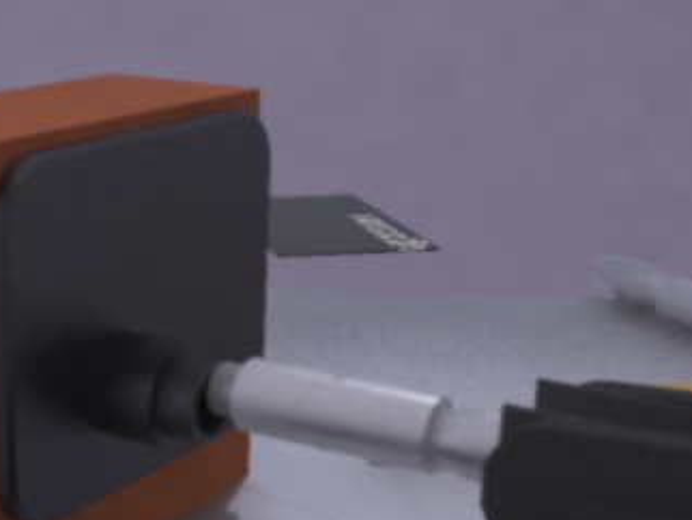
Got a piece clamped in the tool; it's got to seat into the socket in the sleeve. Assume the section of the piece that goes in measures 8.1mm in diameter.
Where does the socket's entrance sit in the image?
[214, 405]

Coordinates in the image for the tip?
[221, 387]

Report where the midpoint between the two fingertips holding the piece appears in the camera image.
[514, 457]

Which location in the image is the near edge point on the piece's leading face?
[209, 384]

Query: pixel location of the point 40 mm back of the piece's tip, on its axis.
[463, 441]

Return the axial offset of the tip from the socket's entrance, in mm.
0.2 mm

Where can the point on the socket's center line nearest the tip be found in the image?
[215, 405]

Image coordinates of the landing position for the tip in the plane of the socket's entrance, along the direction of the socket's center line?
[220, 387]

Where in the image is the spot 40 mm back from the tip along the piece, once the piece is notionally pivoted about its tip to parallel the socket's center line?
[462, 442]

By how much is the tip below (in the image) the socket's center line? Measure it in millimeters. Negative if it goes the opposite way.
-2.8

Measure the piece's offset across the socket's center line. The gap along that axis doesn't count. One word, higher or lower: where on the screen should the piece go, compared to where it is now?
lower

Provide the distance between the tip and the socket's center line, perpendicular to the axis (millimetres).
2.9 mm
